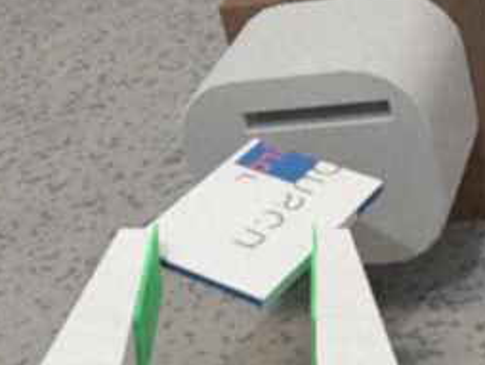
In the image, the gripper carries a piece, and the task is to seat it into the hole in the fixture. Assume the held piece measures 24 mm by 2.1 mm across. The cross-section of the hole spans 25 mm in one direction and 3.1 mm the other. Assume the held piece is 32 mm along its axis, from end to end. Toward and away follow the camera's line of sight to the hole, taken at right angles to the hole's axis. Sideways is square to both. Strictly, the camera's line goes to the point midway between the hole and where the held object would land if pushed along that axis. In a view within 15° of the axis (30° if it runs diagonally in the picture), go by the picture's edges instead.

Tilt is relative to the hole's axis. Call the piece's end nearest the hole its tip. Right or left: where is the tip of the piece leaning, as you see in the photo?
right
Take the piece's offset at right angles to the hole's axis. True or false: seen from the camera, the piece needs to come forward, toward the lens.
True
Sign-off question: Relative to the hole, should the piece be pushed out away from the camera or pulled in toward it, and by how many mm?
In toward the camera, 2 mm
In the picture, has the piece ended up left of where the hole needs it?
No
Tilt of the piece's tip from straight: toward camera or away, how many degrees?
Toward, 11°
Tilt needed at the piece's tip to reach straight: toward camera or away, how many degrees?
Away, 11°
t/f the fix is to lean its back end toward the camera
true
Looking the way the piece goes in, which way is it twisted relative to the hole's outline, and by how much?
Clockwise, 13°
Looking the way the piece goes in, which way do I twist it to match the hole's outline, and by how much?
Counterclockwise, 13°
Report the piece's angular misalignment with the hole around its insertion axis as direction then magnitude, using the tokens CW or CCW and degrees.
CW 13
